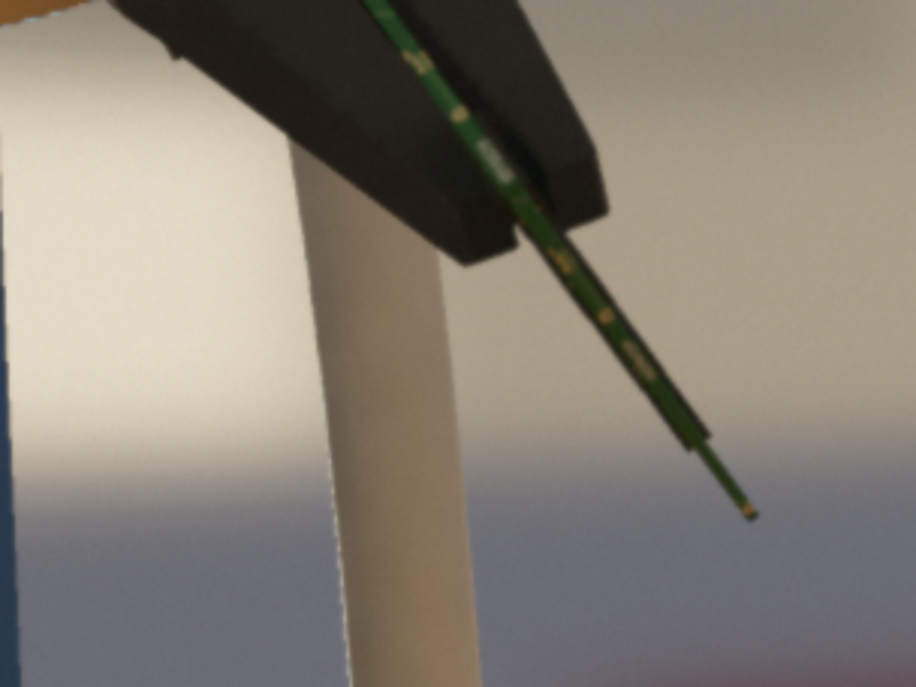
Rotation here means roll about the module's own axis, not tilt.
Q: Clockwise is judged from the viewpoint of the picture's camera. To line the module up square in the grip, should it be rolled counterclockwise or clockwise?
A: clockwise
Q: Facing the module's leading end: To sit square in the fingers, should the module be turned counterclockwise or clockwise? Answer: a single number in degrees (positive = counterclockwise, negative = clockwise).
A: -19
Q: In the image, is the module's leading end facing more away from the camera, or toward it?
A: toward
